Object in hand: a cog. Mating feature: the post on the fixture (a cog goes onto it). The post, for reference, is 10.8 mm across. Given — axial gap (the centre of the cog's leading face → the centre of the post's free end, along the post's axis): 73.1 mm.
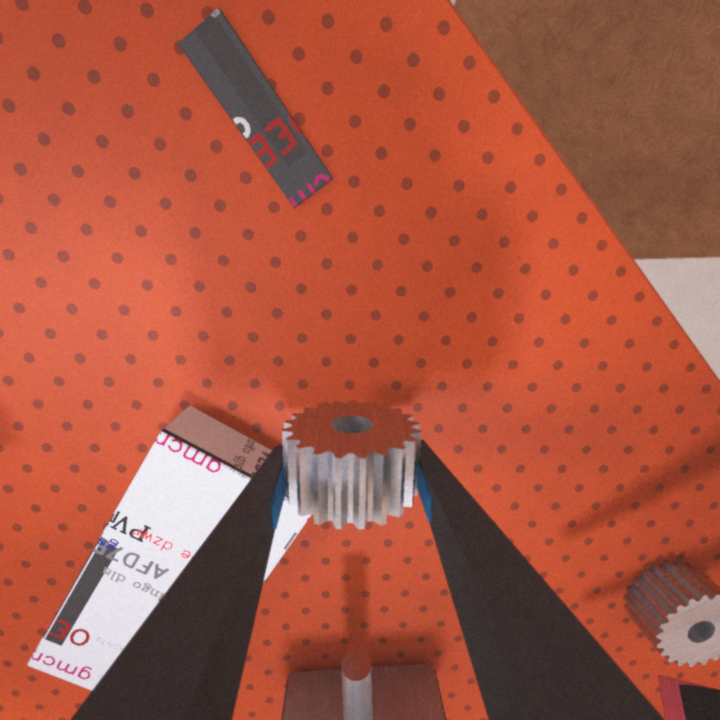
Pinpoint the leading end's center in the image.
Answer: (351, 484)
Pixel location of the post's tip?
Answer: (356, 664)
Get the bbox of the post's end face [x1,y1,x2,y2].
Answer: [341, 649, 371, 681]
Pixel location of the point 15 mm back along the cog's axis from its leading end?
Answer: (351, 440)
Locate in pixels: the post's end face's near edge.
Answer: (356, 681)
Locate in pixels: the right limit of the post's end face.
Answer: (371, 663)
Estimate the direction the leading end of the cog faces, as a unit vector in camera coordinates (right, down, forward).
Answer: [-0.01, 0.97, 0.24]
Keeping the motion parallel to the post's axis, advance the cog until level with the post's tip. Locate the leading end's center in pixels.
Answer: (357, 664)
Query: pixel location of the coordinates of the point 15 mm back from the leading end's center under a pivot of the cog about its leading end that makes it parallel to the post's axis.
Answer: (349, 440)
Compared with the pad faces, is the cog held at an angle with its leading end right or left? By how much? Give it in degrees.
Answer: 2.2° left
